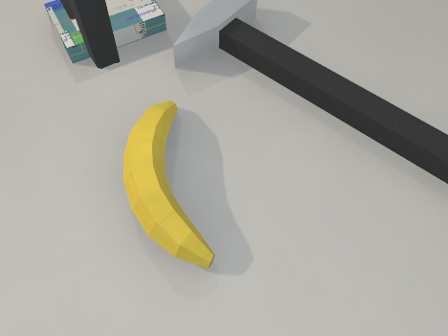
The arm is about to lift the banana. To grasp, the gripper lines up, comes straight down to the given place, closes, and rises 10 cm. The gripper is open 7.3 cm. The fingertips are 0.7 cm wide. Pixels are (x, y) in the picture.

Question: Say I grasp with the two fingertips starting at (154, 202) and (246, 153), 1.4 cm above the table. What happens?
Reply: A finger hits the banana on the way in.
